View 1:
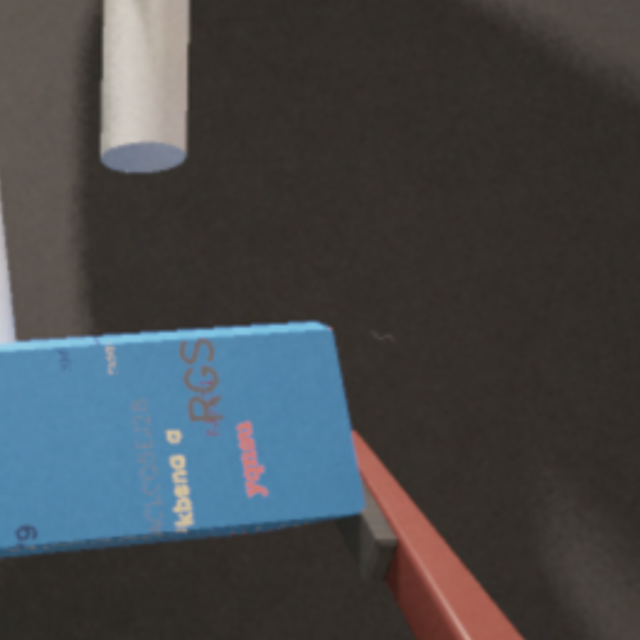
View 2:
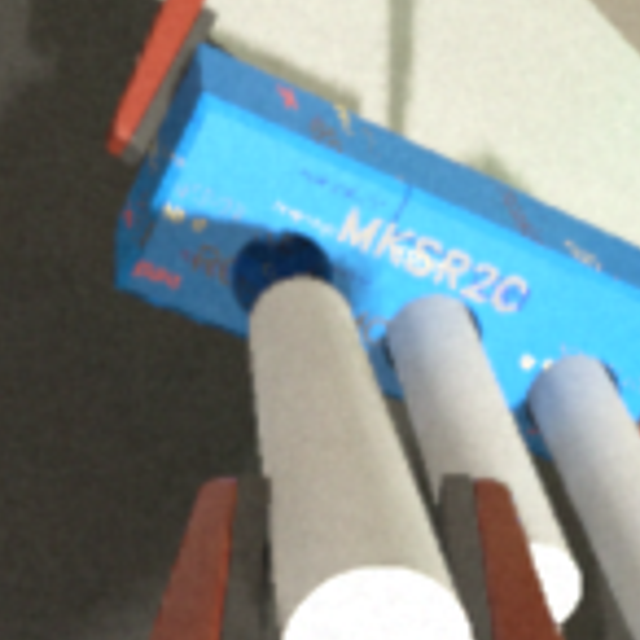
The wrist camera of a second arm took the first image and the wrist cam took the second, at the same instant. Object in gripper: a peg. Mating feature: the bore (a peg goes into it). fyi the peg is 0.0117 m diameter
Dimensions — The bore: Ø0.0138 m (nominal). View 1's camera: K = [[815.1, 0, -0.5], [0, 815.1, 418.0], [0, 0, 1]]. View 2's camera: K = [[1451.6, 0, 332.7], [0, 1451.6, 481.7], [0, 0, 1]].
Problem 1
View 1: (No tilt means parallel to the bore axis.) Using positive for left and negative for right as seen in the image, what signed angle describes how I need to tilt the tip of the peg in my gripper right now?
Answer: -9°

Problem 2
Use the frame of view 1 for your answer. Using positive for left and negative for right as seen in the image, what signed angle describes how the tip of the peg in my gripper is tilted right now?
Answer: 9°

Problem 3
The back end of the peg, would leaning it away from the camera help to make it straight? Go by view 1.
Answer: Yes

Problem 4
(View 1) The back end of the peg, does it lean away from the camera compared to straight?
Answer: No

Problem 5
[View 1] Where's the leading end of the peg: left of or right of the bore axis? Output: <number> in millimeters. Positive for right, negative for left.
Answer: 4.7

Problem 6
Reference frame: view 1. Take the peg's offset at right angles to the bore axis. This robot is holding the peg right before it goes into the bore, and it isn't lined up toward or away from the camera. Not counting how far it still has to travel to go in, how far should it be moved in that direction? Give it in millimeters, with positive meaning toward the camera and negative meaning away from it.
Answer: -4.9 mm
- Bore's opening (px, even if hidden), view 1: (138, 368)
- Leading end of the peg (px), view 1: (142, 157)
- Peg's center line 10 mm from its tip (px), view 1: (144, 88)
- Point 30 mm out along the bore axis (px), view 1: (111, 173)
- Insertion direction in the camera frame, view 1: [0.10, 0.97, -0.20]
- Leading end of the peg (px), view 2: (301, 330)
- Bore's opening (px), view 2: (281, 277)
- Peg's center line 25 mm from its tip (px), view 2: (317, 397)
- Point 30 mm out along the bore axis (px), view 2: (302, 387)
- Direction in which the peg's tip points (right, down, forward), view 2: [-0.08, -0.36, 0.93]
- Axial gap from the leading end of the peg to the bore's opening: 28.9 mm
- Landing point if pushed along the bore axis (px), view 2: (281, 229)
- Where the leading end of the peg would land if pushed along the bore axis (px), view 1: (172, 355)
